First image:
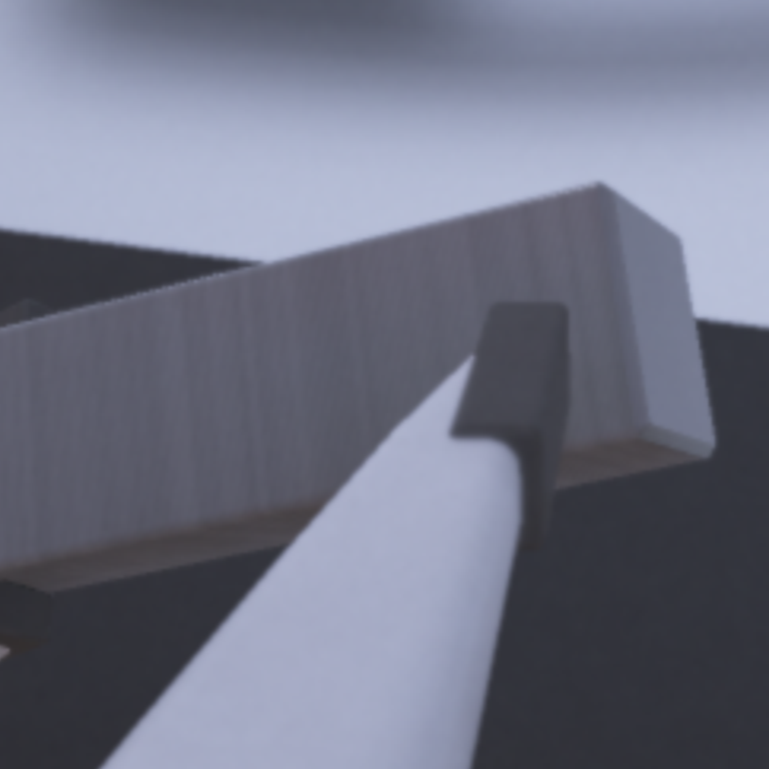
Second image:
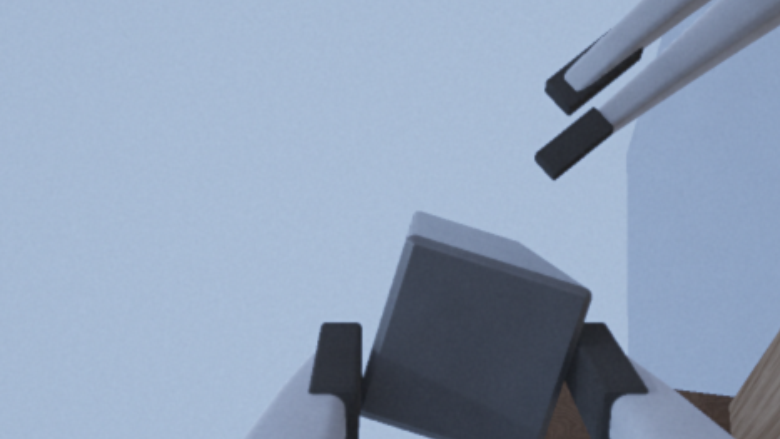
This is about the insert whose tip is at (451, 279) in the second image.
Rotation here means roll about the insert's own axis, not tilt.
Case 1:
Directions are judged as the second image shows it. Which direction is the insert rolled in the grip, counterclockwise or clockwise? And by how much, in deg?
Clockwise, 17°
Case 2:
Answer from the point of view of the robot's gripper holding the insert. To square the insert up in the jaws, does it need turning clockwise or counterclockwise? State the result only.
Counterclockwise
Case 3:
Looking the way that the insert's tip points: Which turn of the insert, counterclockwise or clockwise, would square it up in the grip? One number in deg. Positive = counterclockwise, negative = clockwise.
17
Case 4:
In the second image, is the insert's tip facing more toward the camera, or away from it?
Away
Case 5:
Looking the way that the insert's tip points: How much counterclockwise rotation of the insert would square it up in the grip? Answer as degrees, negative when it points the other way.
17
